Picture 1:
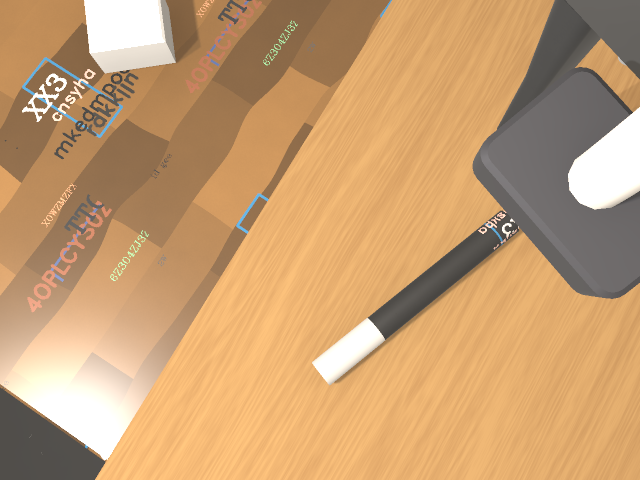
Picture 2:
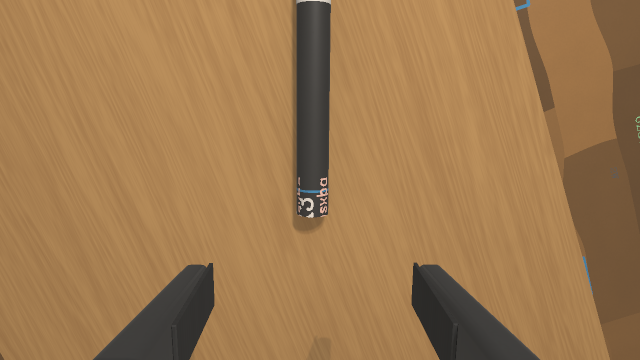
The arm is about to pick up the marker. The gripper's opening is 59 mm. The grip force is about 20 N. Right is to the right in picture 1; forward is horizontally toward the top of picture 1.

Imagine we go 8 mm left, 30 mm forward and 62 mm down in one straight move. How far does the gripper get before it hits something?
All the way
